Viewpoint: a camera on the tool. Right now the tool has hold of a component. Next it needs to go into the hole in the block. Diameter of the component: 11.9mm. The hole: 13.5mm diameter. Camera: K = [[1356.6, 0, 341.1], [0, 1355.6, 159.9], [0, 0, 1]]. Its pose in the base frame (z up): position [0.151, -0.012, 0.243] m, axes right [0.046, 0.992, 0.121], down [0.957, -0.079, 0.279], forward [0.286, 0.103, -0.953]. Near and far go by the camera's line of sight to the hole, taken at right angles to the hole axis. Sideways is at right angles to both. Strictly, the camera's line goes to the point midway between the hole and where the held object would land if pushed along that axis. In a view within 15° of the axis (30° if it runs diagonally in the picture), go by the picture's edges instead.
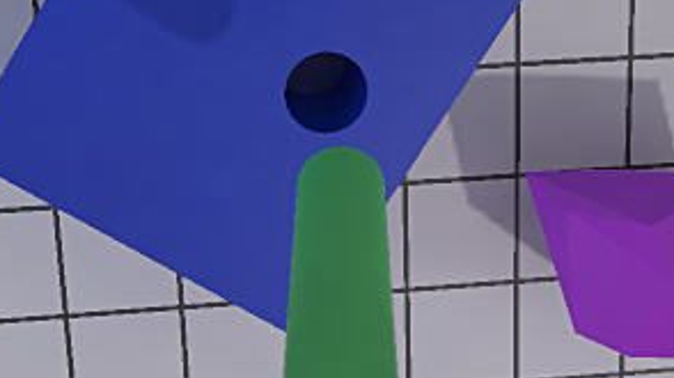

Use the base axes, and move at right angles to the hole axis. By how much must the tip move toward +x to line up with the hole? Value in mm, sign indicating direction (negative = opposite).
-4

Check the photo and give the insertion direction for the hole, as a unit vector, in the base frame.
[0.00, 0.00, -1.00]

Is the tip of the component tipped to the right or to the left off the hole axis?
Right

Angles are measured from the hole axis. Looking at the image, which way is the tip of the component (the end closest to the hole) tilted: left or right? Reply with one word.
right

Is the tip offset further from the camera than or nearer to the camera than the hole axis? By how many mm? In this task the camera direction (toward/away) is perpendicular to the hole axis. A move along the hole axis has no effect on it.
Further, 3 mm

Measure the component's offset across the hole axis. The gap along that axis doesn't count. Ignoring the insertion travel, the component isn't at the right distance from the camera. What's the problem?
It's too far from the camera.

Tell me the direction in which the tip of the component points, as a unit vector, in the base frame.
[-0.11, 0.13, -0.99]

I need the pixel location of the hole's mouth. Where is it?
(326, 92)

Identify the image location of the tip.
(340, 181)

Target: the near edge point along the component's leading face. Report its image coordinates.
(328, 154)

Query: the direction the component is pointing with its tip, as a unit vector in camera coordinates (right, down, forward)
[0.00, -0.39, 0.92]

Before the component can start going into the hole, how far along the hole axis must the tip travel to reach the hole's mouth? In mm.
Hard to tell when looking along the axis: about 17 to 40 mm. A look from the side would help.

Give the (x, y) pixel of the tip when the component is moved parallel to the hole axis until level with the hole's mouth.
(315, 120)

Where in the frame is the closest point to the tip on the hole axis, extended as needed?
(353, 150)

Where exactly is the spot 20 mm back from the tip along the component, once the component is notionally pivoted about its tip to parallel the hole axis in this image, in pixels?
(360, 229)
